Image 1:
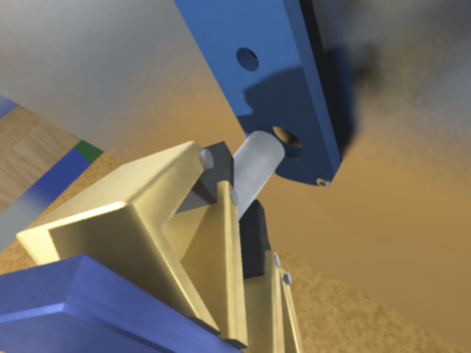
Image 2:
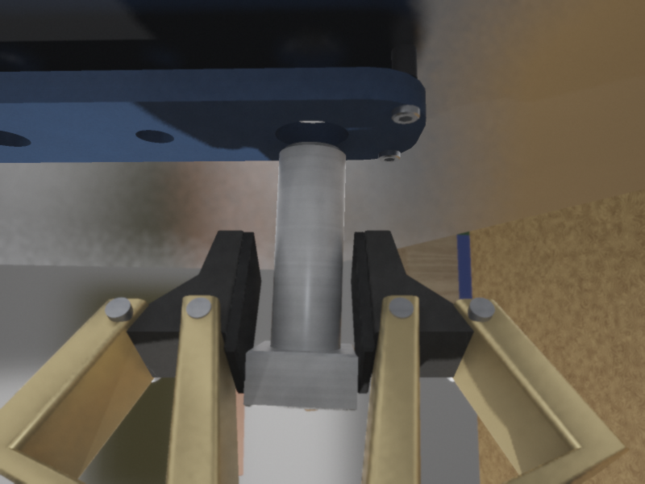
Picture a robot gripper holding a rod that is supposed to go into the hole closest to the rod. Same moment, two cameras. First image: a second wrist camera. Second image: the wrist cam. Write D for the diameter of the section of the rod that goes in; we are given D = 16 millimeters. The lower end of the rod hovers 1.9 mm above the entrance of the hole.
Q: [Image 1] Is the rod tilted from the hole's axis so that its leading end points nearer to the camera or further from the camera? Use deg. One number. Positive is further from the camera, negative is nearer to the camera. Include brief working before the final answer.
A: If it were straight, the rod would be seen about 58° from end-on
It's seen about 57° from end-on
Its tail end leans 58 - 57 = 1° nearer to the camera, so its leading end points further from the camera
Answer: 1
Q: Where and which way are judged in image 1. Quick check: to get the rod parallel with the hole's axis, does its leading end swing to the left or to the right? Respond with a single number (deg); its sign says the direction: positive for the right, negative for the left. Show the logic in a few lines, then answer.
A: Leading end at (268, 144)
20 mm back along its center line: (240, 180)
If it were straight, that would be at (241, 181)
The difference has a component of 1.2 px to the left
At about 2.68 px/mm, that's 1.2 / 2.68 = 0.4 mm
Its tail end leans asin(0.4 / 20) = 1° that way, so its leading end points to the right
Answer: -1
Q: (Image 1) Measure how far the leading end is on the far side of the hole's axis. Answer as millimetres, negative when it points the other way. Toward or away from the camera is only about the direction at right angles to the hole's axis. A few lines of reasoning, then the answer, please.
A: Image 1: leading end at (268, 144), hole at (283, 143)
Image 2: leading end at (312, 151), hole at (311, 135)
Let g be the gap along the axis, d the offset away from image 1's camera, and s the offset to the right in image 1
s ≈ -4.5 mm
In image 1 it looks 3.7 mm out along the axis: 0.83 g + 0.55 d + 0.01 s = 3.7
In image 2 it looks 0.2 mm across the axis (right is positive): 0.77 d + 0.64 s = 0.2
Solving: g = 1.9 mm, d = 4.0 mm
Answer: 4.0
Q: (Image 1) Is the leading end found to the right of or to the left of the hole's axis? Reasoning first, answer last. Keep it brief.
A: Leading end at (268, 144), hole at (283, 143)
Gap along the axis ≈ 1.9 mm
Pushed straight in, it lands at (270, 141)
Its miss has a component of 11.2 px to the left
Scale that way ≈ 2.52 px/mm
Offset = 11.2 / 2.52 = 4.4 mm
Answer: Left
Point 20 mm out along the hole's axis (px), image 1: (256, 181)
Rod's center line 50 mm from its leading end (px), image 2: (304, 365)
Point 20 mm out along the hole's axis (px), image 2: (311, 222)
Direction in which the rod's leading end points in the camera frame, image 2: [0.03, -0.99, 0.13]
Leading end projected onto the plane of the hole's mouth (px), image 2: (312, 144)
